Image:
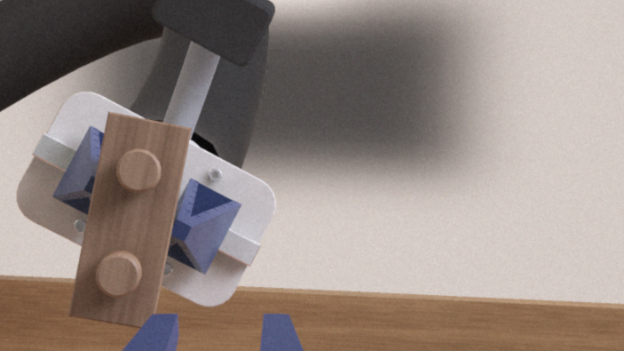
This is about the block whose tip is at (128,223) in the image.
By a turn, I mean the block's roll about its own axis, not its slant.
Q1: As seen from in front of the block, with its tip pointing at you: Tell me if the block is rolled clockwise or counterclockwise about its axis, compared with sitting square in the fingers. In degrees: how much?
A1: Counterclockwise, 16.7°
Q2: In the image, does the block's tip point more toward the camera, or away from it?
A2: Toward
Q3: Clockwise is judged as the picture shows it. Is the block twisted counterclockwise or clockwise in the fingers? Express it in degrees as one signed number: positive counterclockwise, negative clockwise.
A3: +16.7
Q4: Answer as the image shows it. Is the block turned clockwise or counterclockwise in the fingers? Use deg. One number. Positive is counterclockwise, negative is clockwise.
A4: +16.7
